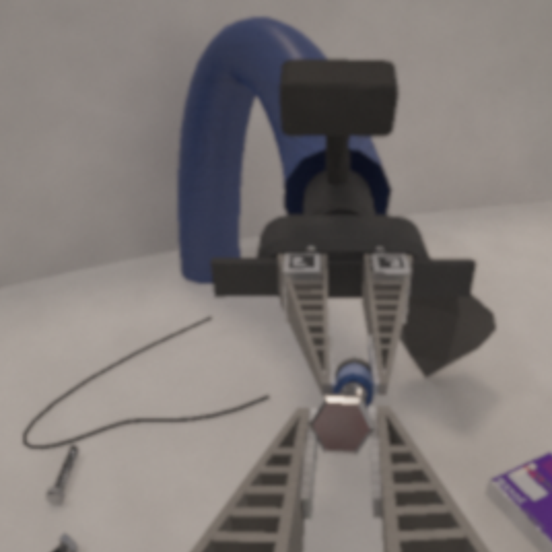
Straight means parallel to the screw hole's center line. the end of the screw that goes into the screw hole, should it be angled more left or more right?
left
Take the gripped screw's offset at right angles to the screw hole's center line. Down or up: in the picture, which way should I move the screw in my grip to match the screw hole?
down
